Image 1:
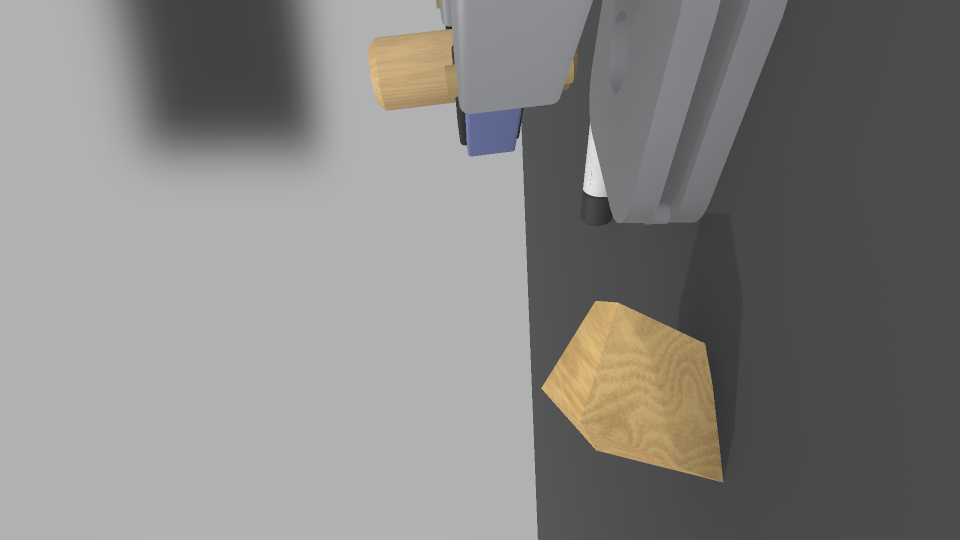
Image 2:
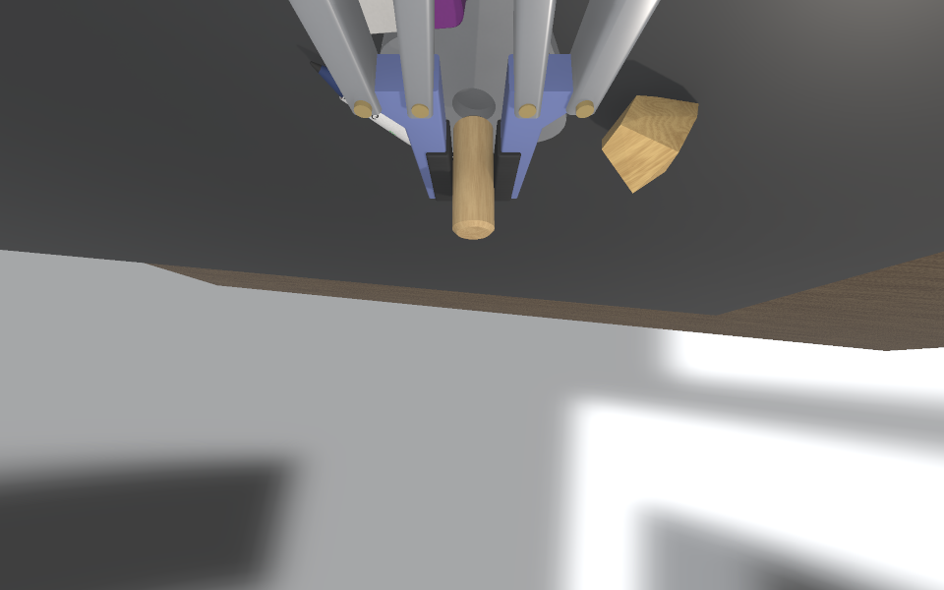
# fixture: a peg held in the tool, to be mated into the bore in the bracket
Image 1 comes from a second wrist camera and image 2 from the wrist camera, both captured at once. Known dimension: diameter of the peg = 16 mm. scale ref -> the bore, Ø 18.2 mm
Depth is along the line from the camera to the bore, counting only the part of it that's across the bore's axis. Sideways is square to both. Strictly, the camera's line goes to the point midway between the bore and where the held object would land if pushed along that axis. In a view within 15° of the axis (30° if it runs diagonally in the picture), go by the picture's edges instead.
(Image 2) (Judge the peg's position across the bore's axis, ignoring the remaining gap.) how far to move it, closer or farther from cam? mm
farther, 2.0 mm
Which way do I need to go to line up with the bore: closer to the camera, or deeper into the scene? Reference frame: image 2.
Deeper into the scene.
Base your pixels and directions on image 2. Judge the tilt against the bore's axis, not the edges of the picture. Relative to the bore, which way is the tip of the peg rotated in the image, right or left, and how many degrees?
Left, 7 degrees
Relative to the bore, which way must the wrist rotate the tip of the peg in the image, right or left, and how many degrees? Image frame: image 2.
Right, 7 degrees
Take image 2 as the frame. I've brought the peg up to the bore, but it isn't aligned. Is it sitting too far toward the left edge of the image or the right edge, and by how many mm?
The right edge, 0.9 mm
